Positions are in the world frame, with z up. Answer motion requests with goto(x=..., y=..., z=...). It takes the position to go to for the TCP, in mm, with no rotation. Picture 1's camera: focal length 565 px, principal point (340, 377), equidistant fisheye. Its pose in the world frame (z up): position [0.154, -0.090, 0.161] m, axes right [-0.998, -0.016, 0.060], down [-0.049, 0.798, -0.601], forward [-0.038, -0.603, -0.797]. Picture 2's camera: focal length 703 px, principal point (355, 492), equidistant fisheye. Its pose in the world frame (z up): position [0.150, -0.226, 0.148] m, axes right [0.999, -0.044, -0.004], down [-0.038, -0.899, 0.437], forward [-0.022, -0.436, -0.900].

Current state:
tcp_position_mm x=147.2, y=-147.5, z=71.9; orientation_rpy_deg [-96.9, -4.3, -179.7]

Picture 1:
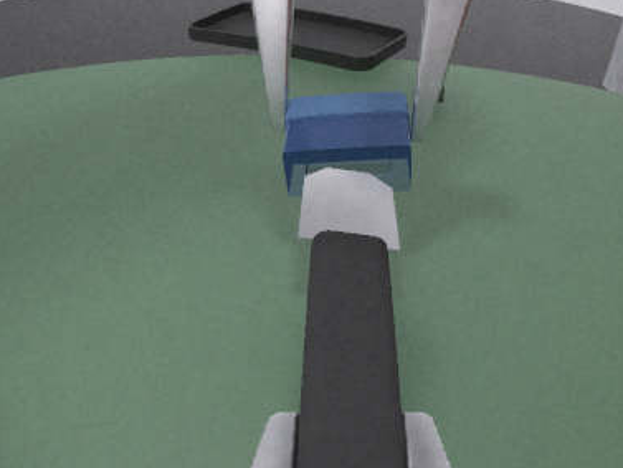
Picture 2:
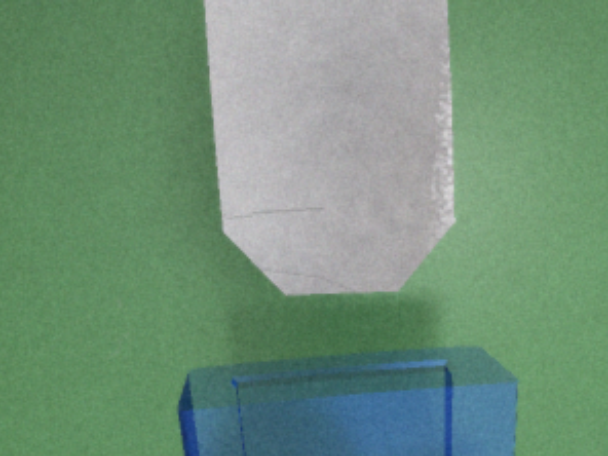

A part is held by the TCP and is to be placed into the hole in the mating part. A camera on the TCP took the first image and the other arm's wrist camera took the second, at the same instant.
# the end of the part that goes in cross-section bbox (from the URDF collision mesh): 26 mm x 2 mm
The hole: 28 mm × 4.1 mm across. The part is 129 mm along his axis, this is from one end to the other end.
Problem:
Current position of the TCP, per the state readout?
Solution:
x=147.2, y=-147.5, z=71.9
